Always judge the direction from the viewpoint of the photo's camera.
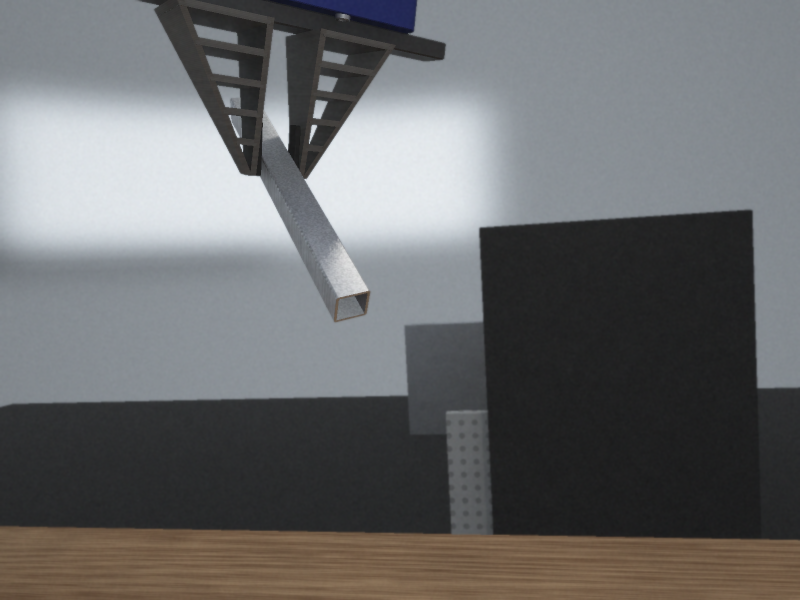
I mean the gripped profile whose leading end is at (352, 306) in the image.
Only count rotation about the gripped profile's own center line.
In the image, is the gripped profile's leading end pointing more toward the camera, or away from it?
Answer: Toward
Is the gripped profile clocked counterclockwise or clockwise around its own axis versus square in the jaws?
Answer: Counterclockwise
